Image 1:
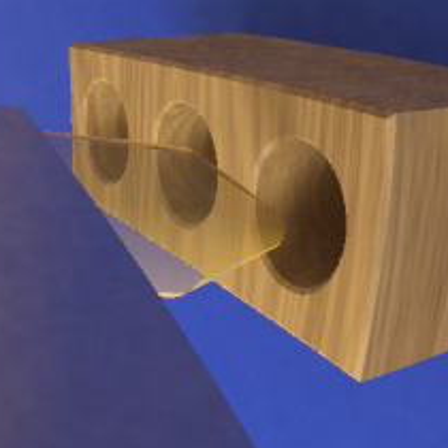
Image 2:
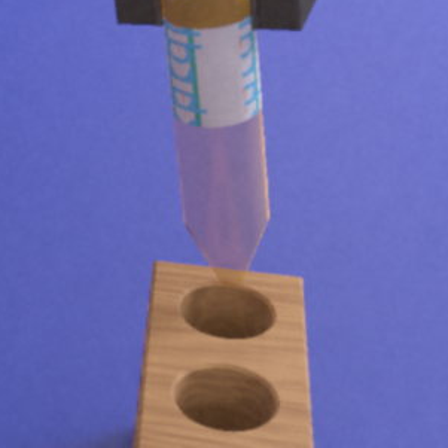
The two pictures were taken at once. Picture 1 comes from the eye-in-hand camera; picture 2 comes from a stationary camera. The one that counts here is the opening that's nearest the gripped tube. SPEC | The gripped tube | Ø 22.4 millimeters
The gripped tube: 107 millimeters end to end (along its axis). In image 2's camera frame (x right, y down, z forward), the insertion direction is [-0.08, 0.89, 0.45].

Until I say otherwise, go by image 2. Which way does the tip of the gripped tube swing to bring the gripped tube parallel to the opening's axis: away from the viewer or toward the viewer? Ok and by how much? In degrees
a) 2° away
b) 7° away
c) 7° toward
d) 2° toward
d
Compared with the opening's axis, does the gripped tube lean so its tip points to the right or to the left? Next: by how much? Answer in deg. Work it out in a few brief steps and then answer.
Tip at (232, 281)
50 mm back along its center line: (217, 117)
If it were straight, that would be at (255, 116)
The difference has a component of 37.3 px to the left
At about 3.97 px/mm, that's 37.3 / 3.97 = 9.4 mm
Its tail end leans asin(9.4 / 50) = 11° that way, so its tip points to the right
So: right, 11°
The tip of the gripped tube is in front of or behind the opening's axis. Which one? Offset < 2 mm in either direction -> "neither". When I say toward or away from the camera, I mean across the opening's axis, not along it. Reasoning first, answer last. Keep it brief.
Image 2: tip at (232, 281), opening at (226, 309)
Image 1: tip at (274, 229), opening at (294, 214)
Let g be the gap along the axis, d the offset away from image 2's camera, and s the offset to the right in image 2
s ≈ 0.4 mm
In image 2 it looks 7.6 mm out along the axis: 0.83 g + 0.56 d = 7.6
In image 1 it looks 3.8 mm out along the axis: 0.77 g - 0.57 d + 0.28 s = 3.8
Solving: g = 7.1 mm, d = 3.1 mm
So: behind
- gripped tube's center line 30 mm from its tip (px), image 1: (119, 217)
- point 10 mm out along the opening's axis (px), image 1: (250, 222)
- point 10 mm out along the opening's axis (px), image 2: (230, 278)
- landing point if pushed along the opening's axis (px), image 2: (228, 303)
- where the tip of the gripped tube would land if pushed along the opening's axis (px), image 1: (305, 223)
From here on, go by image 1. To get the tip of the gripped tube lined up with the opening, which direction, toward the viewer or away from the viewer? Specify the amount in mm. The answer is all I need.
away, 2.6 mm
